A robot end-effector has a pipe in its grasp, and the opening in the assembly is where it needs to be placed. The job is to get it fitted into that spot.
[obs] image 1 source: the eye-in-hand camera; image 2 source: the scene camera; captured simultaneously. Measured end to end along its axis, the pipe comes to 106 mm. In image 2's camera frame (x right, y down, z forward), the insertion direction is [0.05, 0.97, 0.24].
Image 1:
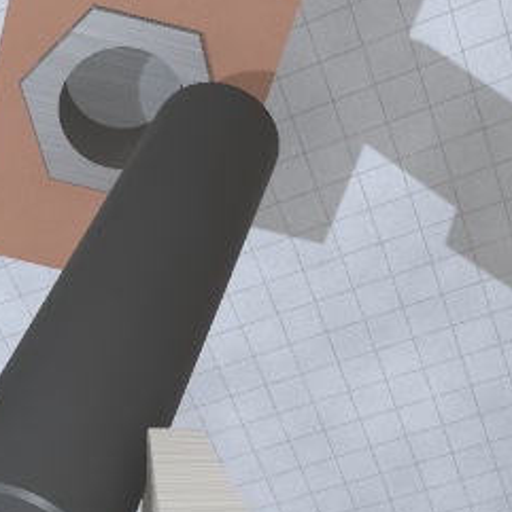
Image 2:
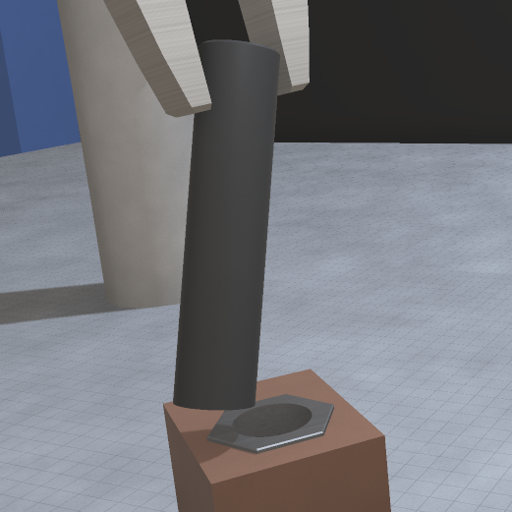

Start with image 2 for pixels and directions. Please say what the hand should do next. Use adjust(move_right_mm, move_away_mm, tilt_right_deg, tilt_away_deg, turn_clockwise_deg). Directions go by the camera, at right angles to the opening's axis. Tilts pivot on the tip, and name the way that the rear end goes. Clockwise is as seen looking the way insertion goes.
adjust(16.2, 5.8, -11, -13, 0)
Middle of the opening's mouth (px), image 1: (121, 109)
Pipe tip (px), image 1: (214, 142)
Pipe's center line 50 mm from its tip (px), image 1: (139, 293)
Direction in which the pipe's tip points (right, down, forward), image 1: [0.34, -0.59, 0.73]
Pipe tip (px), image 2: (214, 403)
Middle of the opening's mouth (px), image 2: (272, 419)
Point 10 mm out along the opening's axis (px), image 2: (268, 389)
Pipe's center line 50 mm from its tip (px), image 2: (226, 235)
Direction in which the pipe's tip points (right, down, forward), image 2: [-0.07, 1.00, -0.02]
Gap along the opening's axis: 10.5 mm
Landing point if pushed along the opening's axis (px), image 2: (218, 436)
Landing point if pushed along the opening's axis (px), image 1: (211, 121)
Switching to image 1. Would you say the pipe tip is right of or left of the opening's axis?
Right
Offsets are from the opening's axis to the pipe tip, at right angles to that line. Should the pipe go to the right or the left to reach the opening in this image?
The left
